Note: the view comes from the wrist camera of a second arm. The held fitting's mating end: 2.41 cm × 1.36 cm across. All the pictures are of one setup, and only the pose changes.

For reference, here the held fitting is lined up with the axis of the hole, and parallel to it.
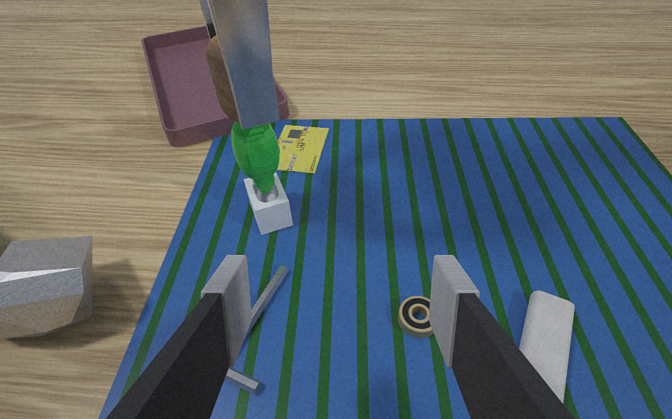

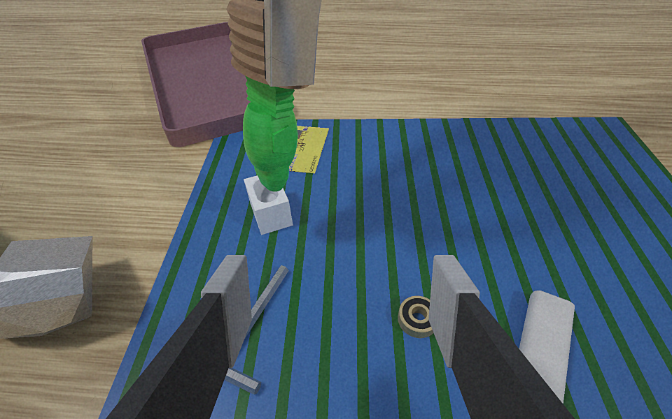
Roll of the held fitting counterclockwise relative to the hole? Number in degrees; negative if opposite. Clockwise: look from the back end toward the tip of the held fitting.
18
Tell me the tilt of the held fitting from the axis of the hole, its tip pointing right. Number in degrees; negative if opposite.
-9
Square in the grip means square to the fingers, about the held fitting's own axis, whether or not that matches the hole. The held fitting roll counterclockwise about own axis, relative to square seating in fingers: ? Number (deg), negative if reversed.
18
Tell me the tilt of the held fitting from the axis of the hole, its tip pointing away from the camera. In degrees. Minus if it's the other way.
-8
